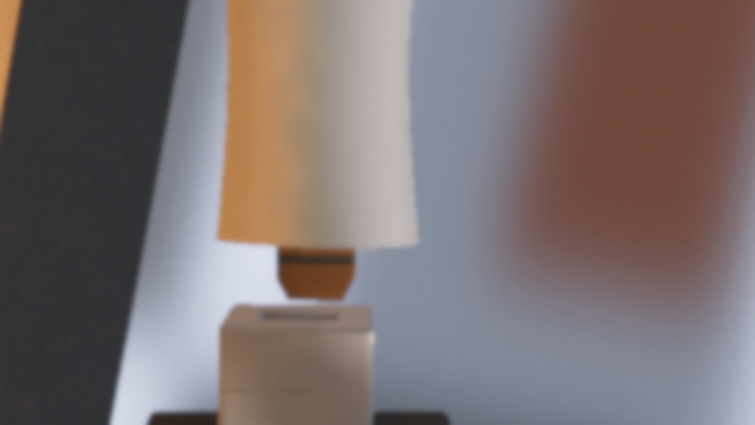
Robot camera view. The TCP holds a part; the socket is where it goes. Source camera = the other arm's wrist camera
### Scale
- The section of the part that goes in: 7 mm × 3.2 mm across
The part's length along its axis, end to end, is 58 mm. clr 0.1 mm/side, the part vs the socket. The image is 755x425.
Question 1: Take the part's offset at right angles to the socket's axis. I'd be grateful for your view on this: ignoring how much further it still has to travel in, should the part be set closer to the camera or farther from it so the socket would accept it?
farther
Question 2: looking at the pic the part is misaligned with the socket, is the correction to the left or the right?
to the left
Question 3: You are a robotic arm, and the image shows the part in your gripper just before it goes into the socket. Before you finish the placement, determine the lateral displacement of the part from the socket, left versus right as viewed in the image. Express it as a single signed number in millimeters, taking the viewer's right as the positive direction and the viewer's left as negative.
+1.7 mm
